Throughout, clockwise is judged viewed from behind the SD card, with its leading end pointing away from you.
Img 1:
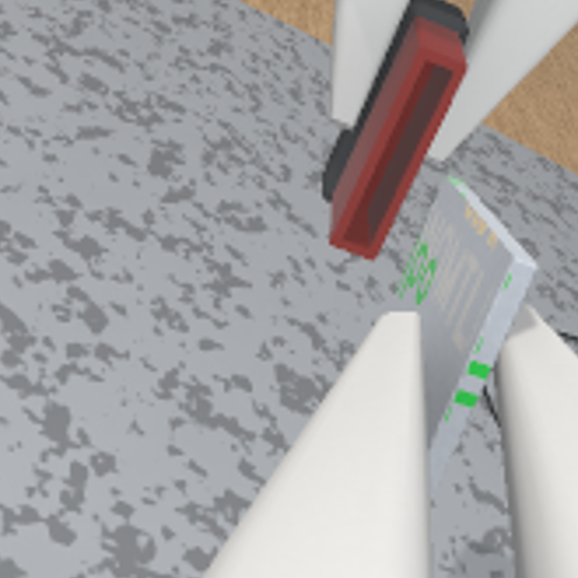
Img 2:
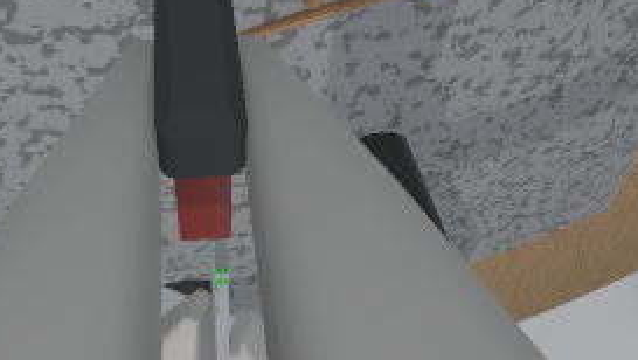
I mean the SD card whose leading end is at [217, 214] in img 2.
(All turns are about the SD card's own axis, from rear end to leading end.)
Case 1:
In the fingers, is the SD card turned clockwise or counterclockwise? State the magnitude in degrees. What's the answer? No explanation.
clockwise, 27 deg
